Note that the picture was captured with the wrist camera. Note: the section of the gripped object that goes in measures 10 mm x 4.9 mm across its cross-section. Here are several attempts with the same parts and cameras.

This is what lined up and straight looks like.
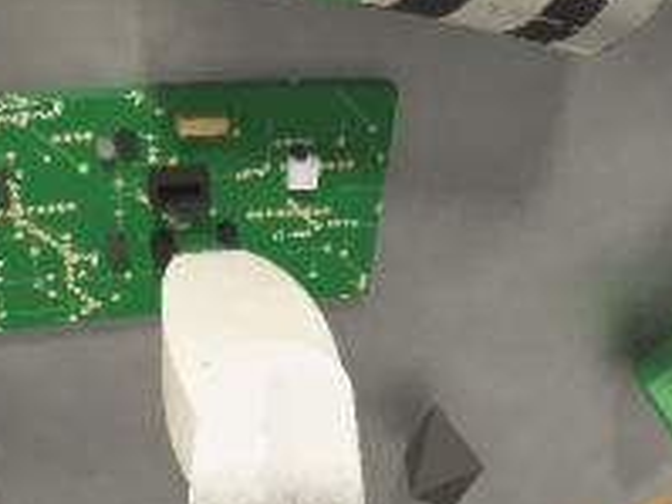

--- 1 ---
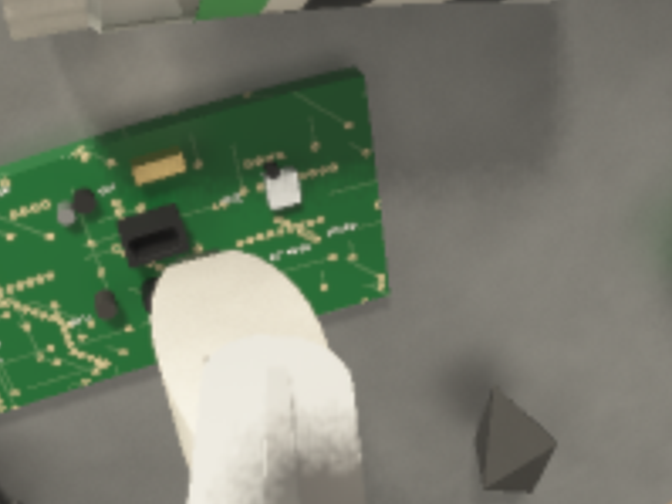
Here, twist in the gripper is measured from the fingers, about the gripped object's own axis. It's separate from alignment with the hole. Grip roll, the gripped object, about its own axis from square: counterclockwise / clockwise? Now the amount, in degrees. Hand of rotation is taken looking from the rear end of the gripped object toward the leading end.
counterclockwise, 11°
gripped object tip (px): (198, 262)

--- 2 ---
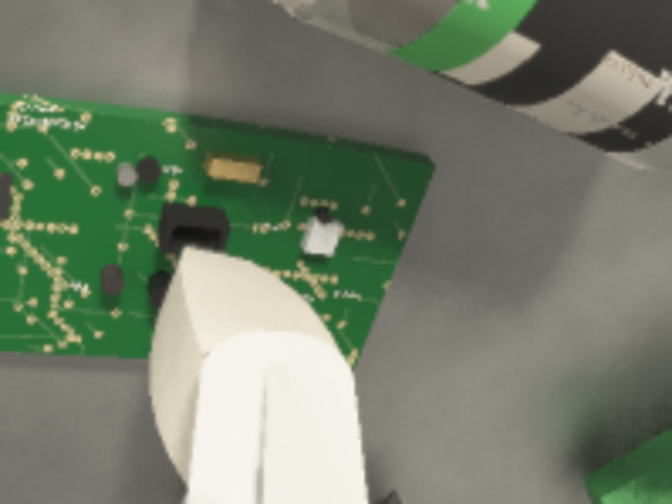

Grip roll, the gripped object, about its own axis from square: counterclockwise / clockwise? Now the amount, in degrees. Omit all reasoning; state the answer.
clockwise, 19°

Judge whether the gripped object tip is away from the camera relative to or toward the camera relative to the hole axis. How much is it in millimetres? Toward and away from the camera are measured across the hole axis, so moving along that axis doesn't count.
0.0 mm
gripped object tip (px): (202, 257)

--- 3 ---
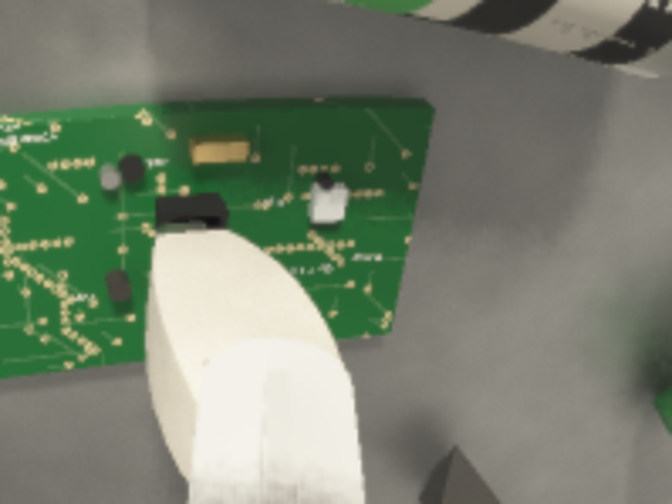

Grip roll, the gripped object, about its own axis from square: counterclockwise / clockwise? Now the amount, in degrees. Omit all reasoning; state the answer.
clockwise, 4°

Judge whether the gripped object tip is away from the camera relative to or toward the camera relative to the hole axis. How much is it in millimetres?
toward, 2.0 mm
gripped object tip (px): (180, 232)

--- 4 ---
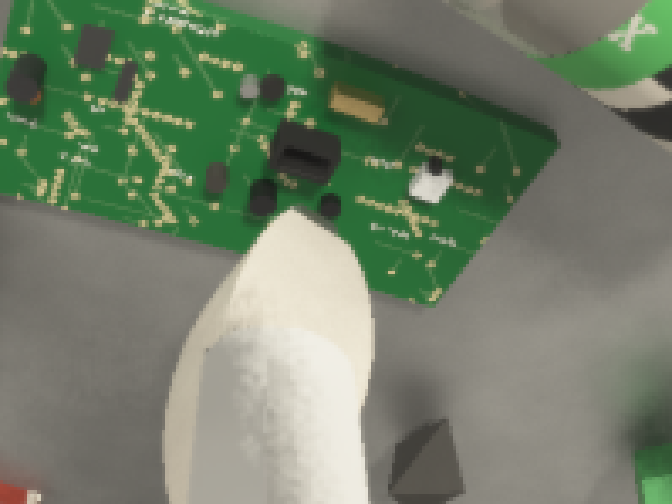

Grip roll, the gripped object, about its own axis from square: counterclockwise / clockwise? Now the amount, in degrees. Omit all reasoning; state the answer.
clockwise, 29°

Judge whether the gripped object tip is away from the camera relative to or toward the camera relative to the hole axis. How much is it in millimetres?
away, 0.6 mm
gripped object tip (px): (312, 221)

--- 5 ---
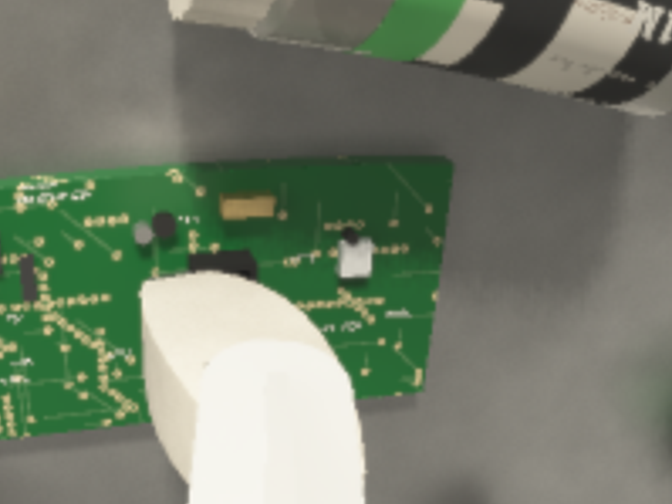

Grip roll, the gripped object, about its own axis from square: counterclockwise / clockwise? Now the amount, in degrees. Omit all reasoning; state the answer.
clockwise, 1°

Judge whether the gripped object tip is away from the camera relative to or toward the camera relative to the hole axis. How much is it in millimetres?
toward, 5.4 mm
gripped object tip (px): (168, 284)

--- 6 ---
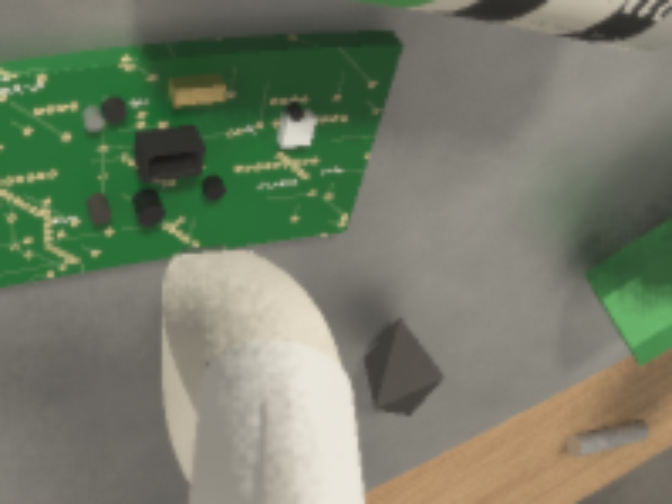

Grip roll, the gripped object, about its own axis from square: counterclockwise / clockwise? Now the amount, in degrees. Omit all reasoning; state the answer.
0°

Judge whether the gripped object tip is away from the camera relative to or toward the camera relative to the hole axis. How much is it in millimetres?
away, 6.3 mm
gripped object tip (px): (202, 256)

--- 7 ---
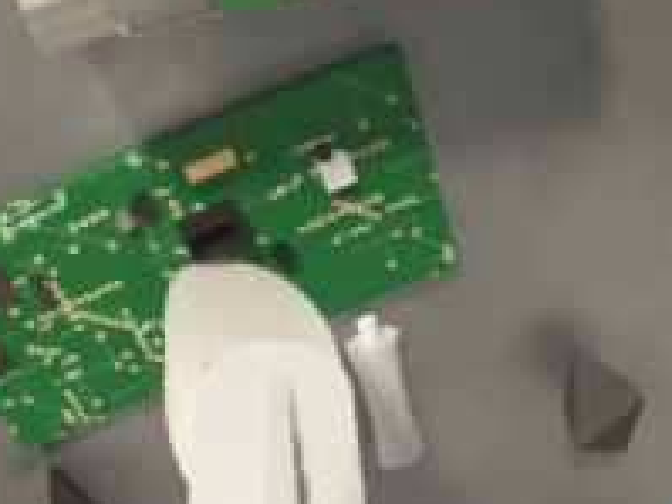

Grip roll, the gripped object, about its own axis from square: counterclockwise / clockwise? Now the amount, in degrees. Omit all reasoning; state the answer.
clockwise, 2°

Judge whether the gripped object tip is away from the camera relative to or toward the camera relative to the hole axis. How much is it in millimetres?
away, 0.3 mm
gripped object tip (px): (210, 271)
